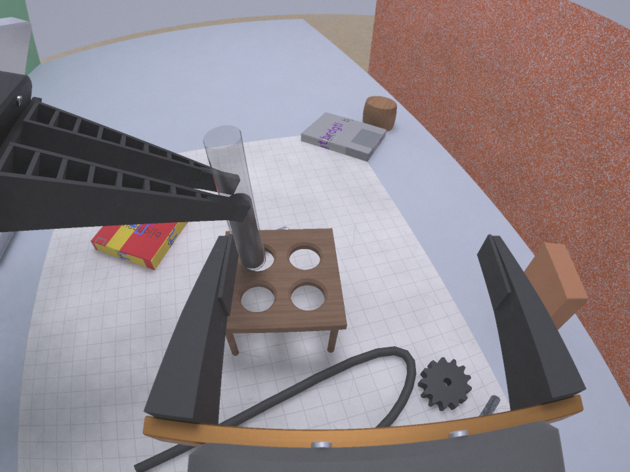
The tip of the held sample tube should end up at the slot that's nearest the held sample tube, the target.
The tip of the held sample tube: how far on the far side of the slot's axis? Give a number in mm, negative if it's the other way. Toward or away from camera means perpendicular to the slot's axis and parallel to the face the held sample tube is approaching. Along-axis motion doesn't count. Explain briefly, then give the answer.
Bottom at (253, 260), slot at (258, 256)
Gap along the axis ≈ 2.4 mm
Pushed straight in, it lands at (253, 262)
Its miss has a component of 5.1 px nearer to the camera
Scale that way ≈ 1.14 px/mm
Offset = 5.1 / 1.14 = 4.5 mm
=> -4.5

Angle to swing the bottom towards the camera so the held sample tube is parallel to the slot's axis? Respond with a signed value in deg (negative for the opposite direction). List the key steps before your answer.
If it were straight, the held sample tube would be seen about 40° from end-on
It's seen about 34° from end-on
Its tail end leans 40 - 34 = 6° nearer to the camera, so its bottom points further from the camera
=> 6

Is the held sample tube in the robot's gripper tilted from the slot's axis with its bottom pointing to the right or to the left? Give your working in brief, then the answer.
Bottom at (253, 260)
50 mm back along its center line: (240, 211)
If it were straight, that would be at (246, 203)
The difference has a component of 6.6 px to the left
At about 1.79 px/mm, that's 6.6 / 1.79 = 3.7 mm
Its tail end leans asin(3.7 / 50) = 4° that way, so its bottom points to the right
=> right

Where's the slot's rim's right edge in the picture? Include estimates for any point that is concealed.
(273, 254)

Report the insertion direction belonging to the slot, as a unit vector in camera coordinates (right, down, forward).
[-0.05, 0.68, 0.73]

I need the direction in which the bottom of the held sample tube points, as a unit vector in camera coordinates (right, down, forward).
[0.01, 0.60, 0.80]

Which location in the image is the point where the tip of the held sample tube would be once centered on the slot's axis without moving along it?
(257, 254)
